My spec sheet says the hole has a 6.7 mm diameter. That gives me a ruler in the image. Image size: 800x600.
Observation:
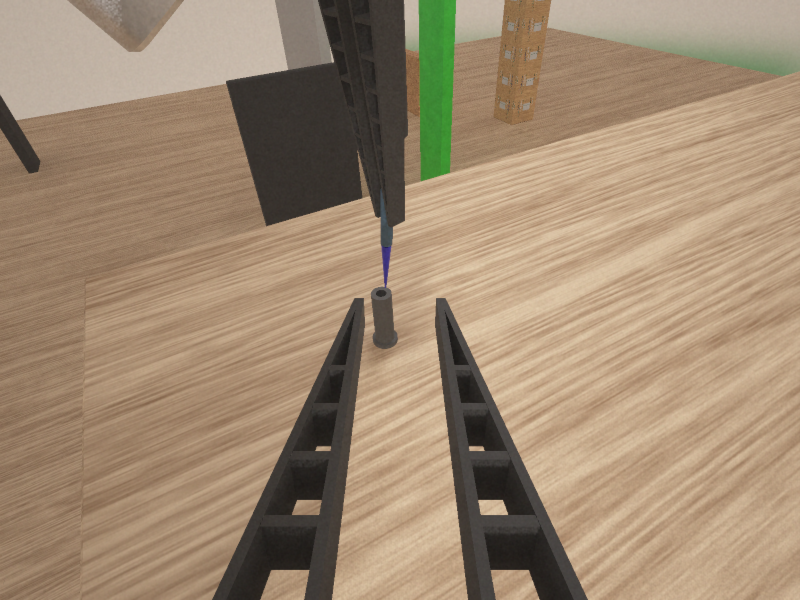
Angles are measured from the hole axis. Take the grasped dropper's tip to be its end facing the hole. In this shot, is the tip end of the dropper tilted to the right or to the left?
It's tilted to the left.
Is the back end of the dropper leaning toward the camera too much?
Yes
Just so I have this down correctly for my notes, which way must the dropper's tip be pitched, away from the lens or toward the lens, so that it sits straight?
Toward
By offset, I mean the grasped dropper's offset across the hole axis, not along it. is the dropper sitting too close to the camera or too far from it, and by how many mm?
too close to the camera, 5 mm
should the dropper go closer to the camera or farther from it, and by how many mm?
farther from the camera, 5 mm
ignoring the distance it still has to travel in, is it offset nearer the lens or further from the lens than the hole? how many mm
nearer the lens, 5 mm
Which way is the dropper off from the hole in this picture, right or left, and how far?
Right, 3 mm
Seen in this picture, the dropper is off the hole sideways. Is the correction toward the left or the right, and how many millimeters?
Toward the left, 3 mm
